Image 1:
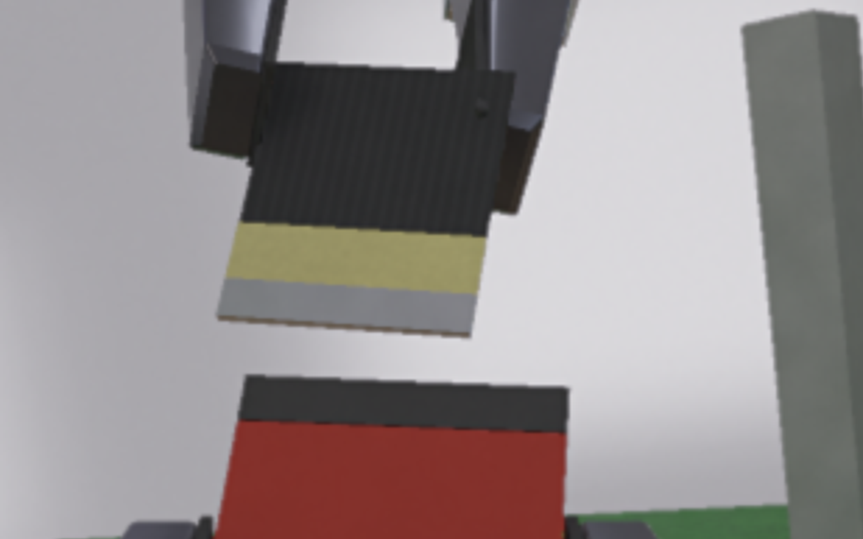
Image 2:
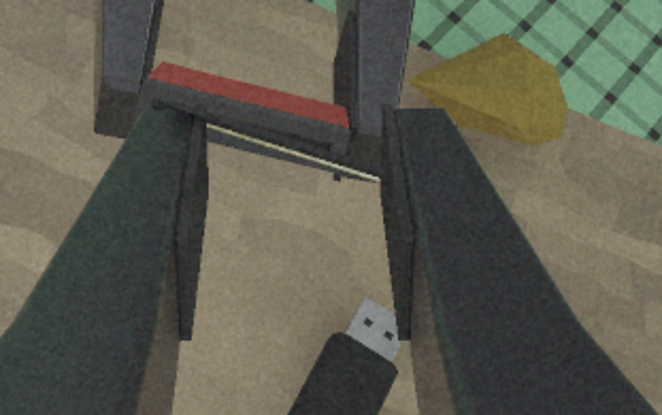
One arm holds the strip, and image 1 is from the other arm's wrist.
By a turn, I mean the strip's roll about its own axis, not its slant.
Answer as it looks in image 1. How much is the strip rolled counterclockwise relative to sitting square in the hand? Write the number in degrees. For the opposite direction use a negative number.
18
